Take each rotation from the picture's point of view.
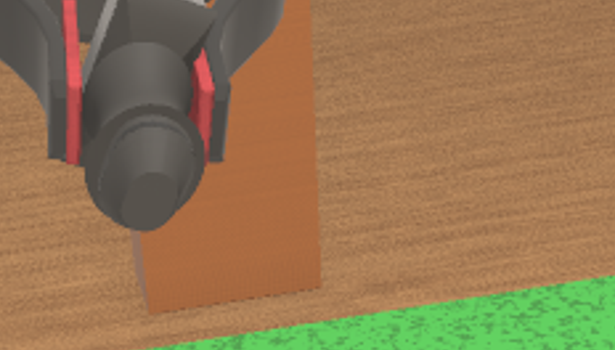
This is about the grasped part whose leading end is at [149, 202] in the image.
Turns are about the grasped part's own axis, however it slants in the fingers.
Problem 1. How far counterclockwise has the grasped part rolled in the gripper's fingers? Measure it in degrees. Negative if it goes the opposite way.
-17
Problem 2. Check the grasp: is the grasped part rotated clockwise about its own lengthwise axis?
yes
